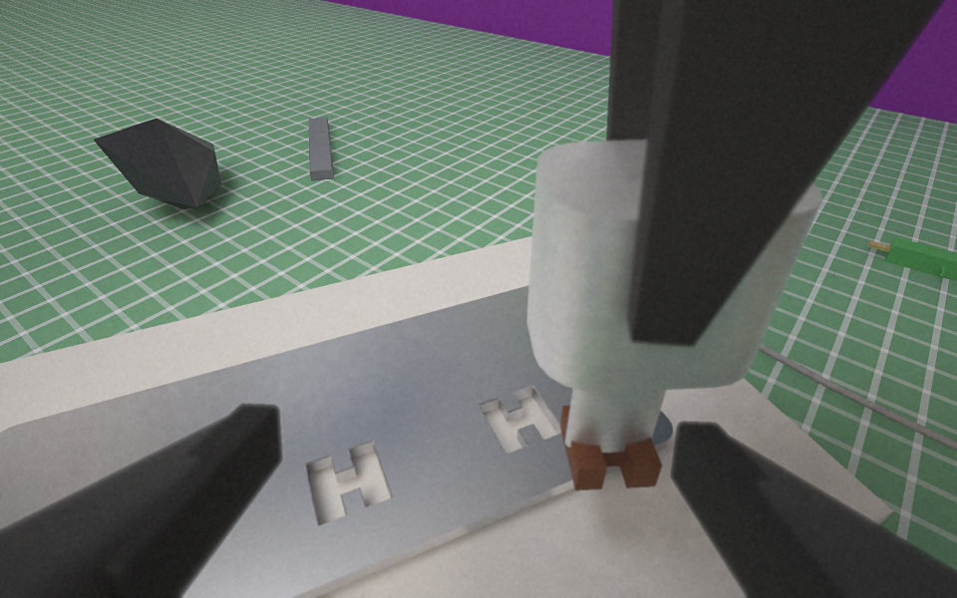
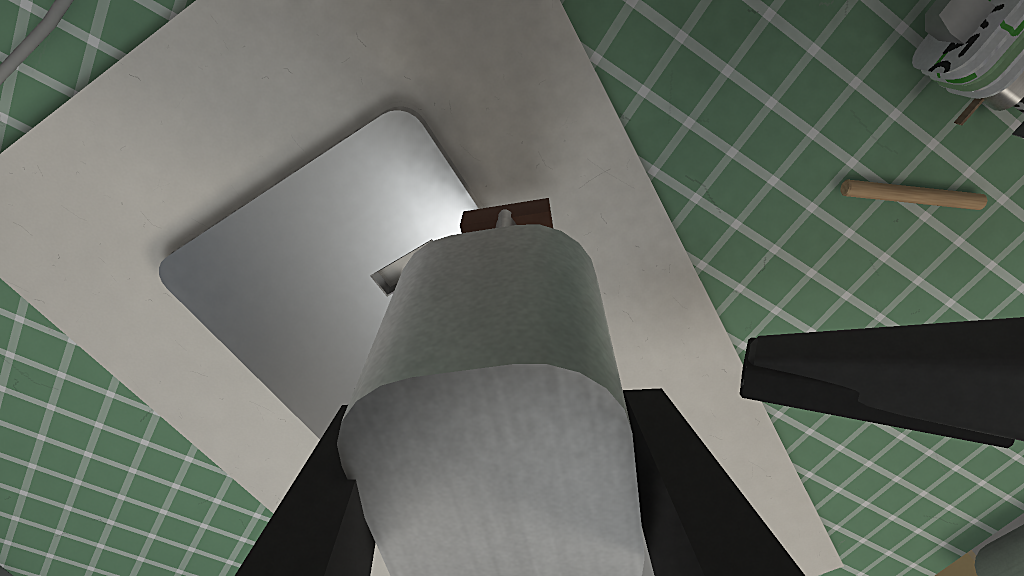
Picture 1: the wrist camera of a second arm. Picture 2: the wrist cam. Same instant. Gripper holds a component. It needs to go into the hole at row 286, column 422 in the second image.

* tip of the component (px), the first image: (604, 456)
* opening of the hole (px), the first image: (520, 417)
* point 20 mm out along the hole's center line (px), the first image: (524, 379)
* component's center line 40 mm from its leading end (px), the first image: (628, 352)
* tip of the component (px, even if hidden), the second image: (513, 241)
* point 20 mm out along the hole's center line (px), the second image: (414, 319)
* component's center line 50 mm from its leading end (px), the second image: (508, 355)
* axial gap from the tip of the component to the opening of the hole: 21.5 mm
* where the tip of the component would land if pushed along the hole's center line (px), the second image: (511, 213)
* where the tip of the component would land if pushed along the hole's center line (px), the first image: (592, 496)
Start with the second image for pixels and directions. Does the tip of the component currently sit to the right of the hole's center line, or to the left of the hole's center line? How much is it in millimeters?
right, 24.1 mm
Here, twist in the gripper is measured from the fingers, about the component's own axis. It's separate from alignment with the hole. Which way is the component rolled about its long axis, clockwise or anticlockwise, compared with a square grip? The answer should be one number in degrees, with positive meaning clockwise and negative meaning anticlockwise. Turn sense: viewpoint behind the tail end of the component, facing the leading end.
-8
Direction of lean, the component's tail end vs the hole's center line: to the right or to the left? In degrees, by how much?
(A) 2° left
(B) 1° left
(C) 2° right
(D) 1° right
A
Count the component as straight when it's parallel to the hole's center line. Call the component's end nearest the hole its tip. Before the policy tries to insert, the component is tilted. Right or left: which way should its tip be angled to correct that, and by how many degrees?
Left, 2 degrees
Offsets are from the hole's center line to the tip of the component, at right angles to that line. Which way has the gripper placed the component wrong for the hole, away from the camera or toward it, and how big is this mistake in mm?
Toward the camera, 27.6 mm.
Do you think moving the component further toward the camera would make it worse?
Yes
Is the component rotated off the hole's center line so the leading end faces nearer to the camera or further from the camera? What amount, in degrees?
nearer, 2°
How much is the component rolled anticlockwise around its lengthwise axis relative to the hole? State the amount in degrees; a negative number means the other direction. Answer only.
-21
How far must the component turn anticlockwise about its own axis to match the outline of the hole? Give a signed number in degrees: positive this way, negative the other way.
+21
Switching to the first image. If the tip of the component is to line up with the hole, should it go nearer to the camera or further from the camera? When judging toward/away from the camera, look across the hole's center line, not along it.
further
